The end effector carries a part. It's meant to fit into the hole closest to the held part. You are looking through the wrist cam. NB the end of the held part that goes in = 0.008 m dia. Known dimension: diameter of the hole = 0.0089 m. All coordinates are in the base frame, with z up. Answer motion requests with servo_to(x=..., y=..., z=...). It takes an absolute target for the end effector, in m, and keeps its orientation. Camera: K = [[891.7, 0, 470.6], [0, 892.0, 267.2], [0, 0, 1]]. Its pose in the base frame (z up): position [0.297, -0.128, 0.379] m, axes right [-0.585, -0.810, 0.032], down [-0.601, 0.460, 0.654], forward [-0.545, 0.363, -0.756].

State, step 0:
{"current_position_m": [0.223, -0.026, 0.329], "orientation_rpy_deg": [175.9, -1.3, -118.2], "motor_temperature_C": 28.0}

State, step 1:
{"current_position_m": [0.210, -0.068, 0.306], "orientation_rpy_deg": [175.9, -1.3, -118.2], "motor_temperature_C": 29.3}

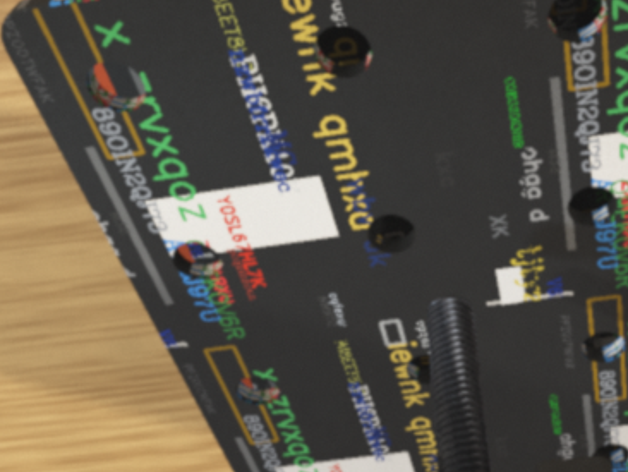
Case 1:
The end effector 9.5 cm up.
servo_to(x=0.210, y=-0.068, z=0.401)

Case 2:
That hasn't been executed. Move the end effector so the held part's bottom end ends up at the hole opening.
servo_to(x=0.218, y=-0.061, z=0.288)
